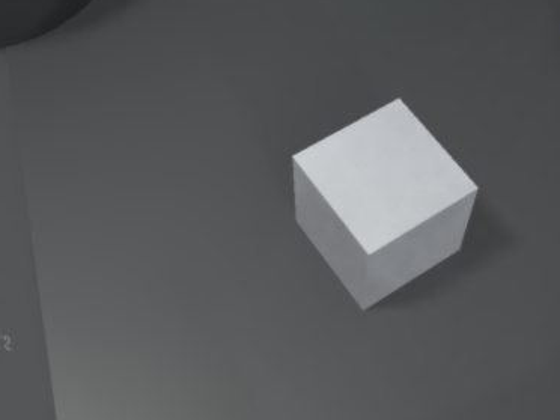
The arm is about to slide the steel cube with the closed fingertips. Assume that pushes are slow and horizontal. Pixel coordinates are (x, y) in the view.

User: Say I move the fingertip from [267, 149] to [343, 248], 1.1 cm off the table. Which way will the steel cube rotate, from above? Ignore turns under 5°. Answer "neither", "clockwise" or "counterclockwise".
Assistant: counterclockwise
